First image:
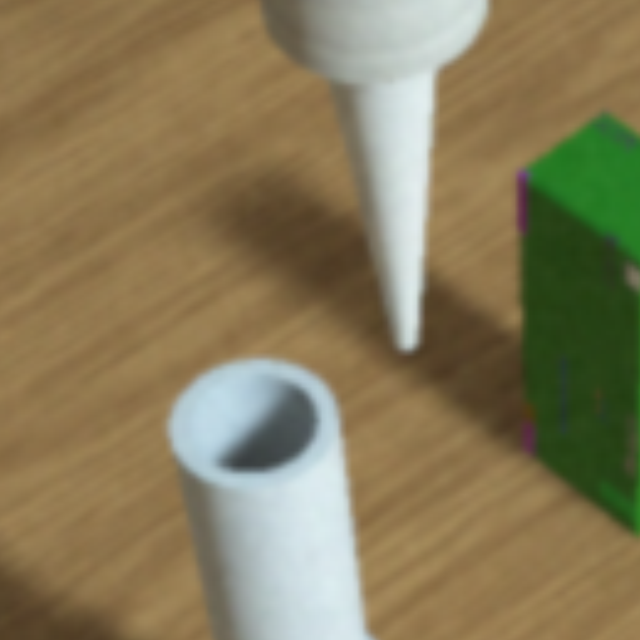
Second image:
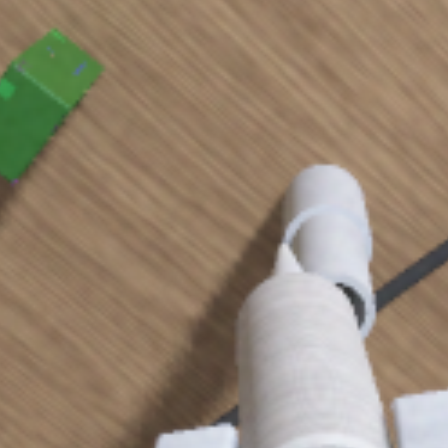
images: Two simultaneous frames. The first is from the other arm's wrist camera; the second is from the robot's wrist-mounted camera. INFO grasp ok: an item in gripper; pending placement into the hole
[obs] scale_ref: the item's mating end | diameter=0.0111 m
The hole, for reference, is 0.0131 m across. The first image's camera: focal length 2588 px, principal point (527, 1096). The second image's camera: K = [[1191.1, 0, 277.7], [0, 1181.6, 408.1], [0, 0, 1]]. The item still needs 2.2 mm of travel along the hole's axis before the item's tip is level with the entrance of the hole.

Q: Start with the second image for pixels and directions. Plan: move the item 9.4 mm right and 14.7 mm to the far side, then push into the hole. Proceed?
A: No. Tilt the item's tail end 3.1 deg left, pivoting on its tip. Then make that move, and guide it straight in.
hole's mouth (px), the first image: (254, 423)
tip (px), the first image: (405, 340)
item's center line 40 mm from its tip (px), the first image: (376, 28)
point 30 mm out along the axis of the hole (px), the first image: (215, 192)
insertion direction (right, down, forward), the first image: [0.02, 0.46, 0.89]
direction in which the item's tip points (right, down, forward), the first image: [0.02, 0.41, 0.91]
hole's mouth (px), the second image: (333, 312)
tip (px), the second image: (283, 249)
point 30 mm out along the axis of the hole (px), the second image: (339, 372)
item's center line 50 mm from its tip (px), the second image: (298, 344)
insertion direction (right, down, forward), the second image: [0.01, -0.43, 0.90]
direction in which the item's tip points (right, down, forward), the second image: [-0.04, -0.42, 0.90]
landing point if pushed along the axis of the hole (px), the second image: (283, 245)
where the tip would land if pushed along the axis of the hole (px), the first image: (406, 356)
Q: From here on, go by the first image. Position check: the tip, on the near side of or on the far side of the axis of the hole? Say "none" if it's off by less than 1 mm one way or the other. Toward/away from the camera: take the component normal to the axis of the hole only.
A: far side
